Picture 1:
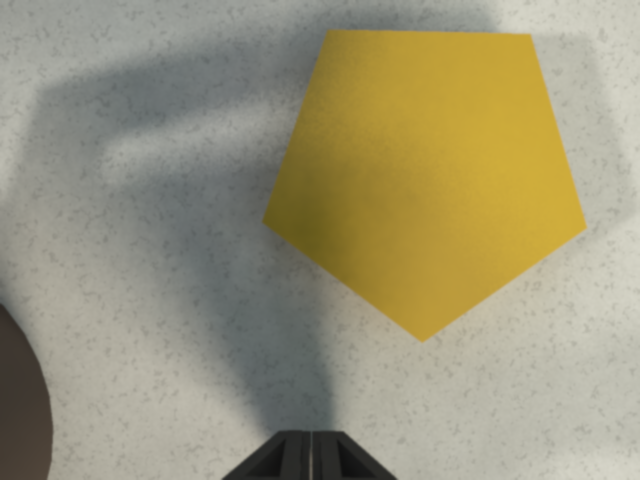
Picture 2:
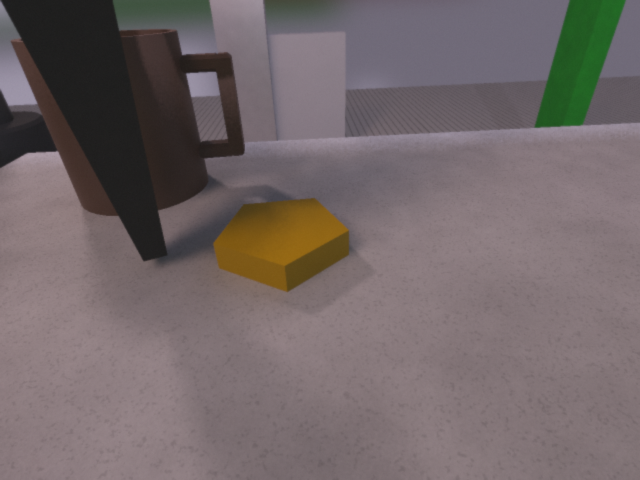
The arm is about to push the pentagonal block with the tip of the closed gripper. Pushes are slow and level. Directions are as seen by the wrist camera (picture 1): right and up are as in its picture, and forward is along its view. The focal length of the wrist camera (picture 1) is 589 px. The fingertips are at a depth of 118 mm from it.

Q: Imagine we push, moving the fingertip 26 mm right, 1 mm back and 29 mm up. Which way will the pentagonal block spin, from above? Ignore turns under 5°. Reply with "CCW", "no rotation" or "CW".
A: CCW
